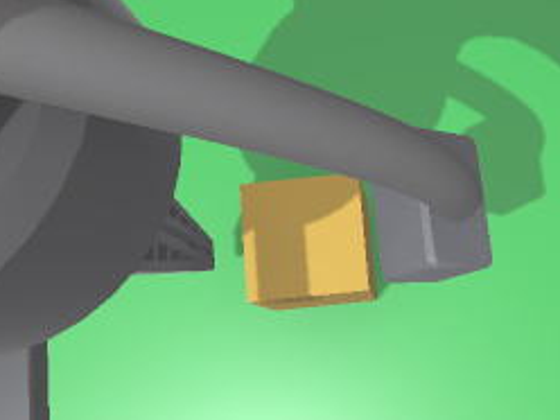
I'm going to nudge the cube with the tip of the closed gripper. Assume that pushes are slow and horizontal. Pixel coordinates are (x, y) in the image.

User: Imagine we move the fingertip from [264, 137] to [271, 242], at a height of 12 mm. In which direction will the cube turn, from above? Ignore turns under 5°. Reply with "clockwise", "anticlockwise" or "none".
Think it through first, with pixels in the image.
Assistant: In the image, it goes mostly down.
The center of mass is at [313, 246]. Projected to the push's height, it's at [318, 251].
The push's line passes left of the center of mass.
Pushing down, left of the center of mass, turns it counterclockwise.
Answer: anticlockwise
